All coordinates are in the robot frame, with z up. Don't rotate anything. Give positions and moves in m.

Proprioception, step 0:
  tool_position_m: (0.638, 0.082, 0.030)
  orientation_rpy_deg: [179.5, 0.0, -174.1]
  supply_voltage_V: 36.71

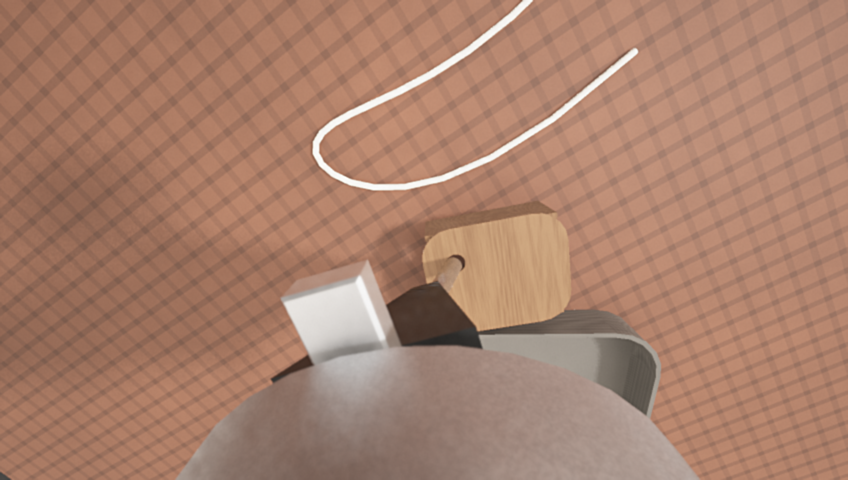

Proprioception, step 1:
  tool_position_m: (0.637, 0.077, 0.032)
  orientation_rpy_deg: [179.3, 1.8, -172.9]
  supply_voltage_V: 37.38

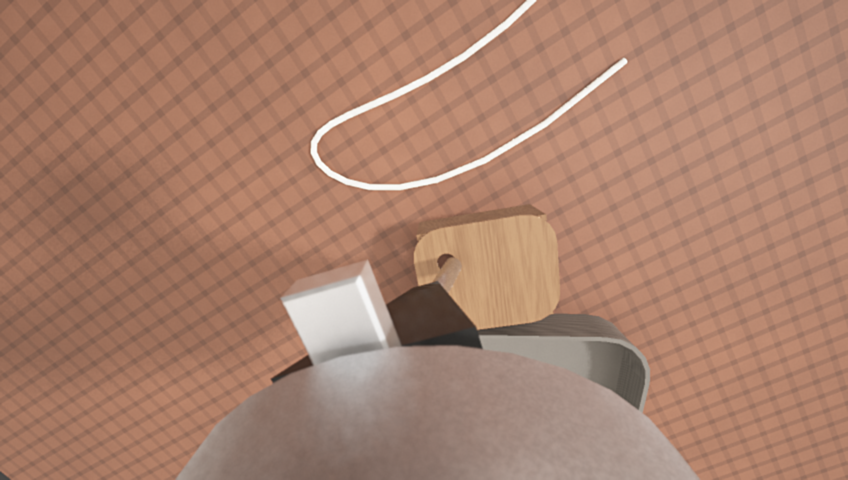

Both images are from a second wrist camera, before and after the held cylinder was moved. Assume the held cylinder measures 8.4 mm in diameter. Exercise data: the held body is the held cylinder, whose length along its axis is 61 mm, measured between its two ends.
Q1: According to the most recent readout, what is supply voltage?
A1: 37.38 V
